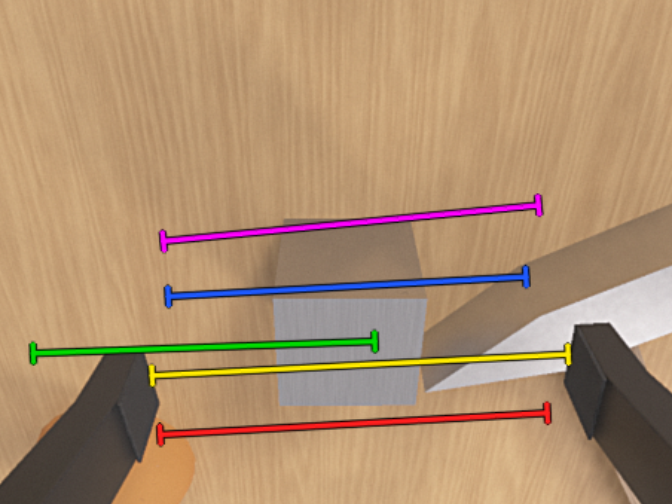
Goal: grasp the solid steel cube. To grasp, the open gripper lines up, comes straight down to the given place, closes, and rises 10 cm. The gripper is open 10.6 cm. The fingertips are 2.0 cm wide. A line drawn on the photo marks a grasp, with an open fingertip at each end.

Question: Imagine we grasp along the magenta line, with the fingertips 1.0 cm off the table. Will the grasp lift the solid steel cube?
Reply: Yes
